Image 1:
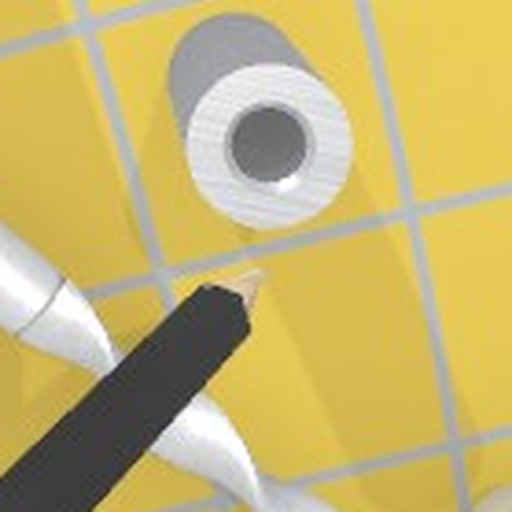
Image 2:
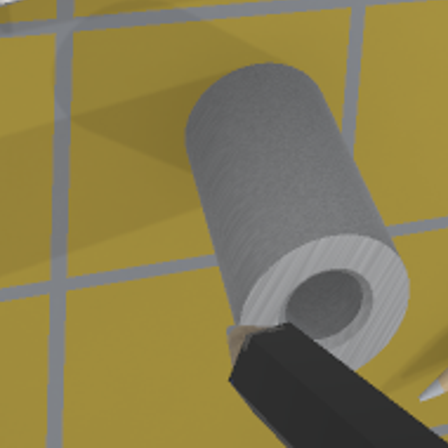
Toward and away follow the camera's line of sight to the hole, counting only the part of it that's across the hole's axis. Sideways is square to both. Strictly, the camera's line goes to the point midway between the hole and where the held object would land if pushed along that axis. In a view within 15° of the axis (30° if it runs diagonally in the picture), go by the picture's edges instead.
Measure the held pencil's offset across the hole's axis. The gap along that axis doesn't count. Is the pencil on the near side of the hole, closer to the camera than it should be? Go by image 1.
No
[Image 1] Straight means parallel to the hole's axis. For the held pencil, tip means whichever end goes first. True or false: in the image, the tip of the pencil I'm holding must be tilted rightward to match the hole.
False
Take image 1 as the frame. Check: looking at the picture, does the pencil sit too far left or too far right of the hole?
Too far left
